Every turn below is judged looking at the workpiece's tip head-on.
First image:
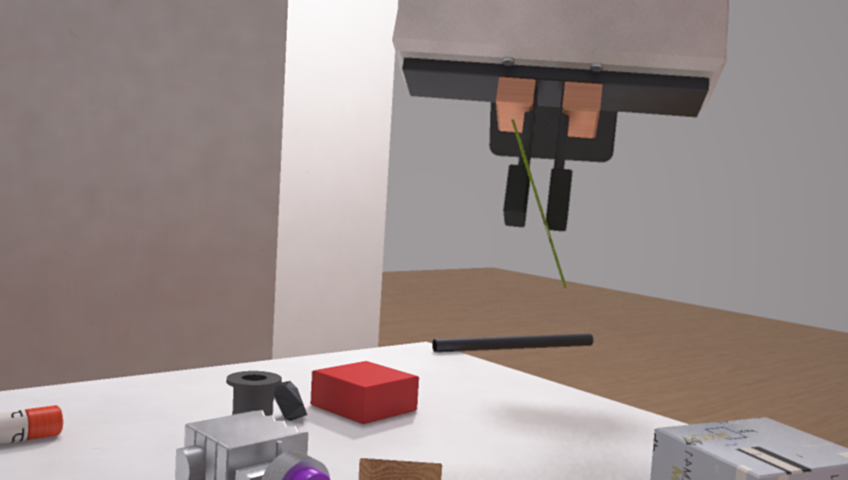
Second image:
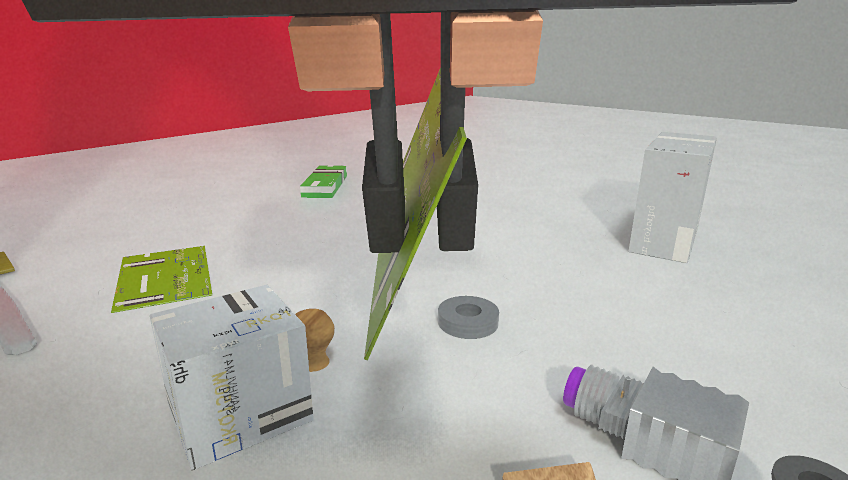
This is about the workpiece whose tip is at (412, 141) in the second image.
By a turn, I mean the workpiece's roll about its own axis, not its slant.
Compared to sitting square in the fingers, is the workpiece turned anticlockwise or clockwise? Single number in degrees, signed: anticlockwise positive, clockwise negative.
+23

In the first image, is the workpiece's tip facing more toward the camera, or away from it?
Toward
